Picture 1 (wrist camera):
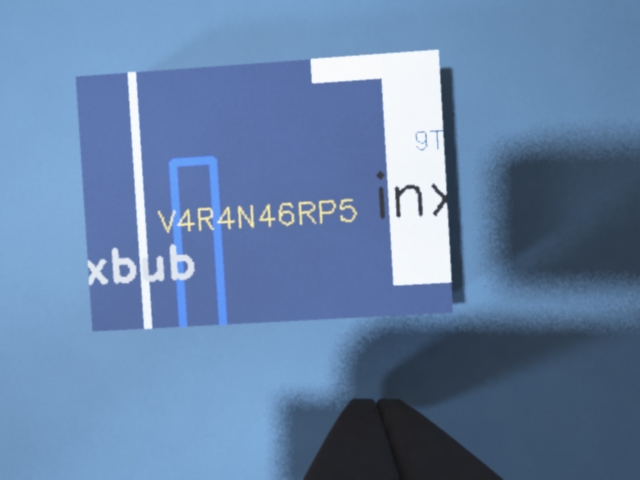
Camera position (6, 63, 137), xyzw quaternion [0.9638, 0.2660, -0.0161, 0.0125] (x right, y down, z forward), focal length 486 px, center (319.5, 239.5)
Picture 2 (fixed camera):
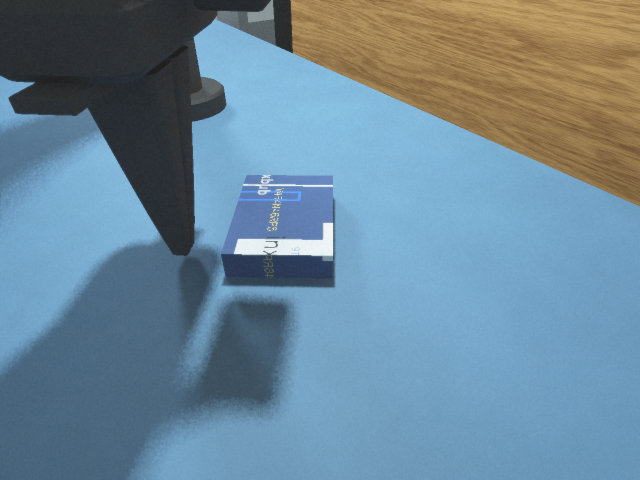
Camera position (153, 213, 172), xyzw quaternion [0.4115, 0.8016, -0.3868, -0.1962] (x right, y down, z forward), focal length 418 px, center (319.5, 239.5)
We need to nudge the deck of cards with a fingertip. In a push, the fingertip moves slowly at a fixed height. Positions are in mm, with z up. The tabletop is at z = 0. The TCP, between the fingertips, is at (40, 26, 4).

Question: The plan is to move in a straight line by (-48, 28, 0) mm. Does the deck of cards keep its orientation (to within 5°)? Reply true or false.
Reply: true

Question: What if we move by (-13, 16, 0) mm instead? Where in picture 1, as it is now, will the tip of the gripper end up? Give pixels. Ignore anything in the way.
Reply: (363, 341)

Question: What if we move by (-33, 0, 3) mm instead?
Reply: (271, 354)
